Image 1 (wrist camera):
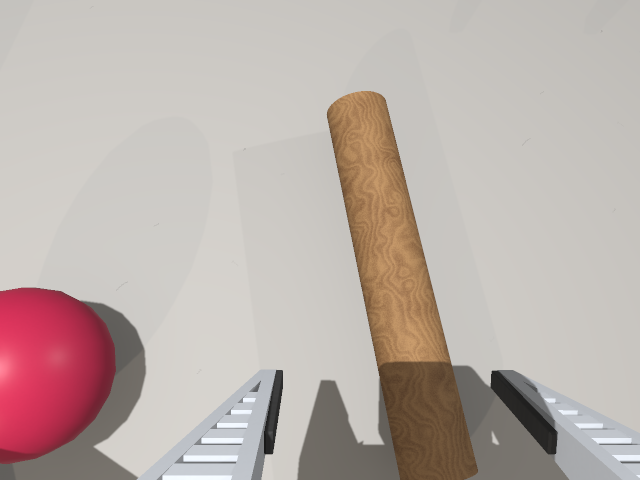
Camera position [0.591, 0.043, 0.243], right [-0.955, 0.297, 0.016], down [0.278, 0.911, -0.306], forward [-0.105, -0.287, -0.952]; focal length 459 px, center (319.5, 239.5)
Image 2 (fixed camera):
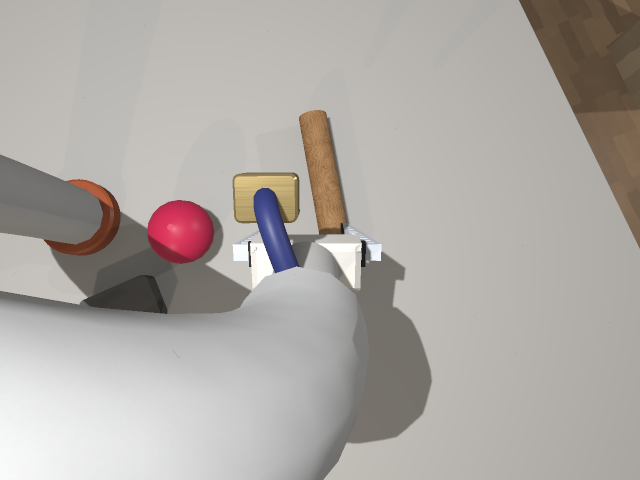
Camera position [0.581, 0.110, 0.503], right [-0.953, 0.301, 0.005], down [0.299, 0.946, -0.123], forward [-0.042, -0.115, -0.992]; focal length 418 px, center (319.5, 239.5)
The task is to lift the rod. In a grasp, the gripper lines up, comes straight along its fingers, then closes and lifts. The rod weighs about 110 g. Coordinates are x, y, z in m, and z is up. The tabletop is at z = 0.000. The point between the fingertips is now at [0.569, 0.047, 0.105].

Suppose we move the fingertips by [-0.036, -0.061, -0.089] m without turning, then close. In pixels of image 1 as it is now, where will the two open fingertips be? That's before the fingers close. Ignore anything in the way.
[328, 243] and [444, 243]

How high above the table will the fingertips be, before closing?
0.016 m

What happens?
It's held firmly, and lifts cleanly.

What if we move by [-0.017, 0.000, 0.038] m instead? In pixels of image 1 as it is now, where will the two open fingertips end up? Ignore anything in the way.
[350, 349] and [629, 350]

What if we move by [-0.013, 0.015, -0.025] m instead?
[337, 413] and [516, 413]

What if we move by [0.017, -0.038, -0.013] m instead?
[204, 282] and [383, 283]
